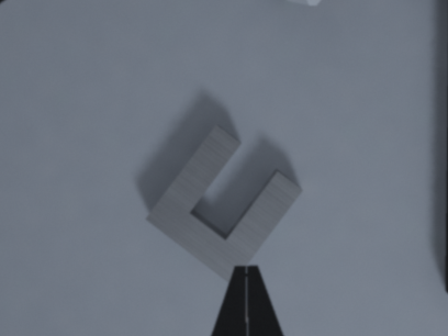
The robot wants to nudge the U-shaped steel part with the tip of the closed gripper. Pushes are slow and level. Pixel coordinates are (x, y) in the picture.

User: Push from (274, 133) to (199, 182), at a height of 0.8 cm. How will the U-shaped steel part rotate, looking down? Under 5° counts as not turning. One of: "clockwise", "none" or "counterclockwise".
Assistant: counterclockwise
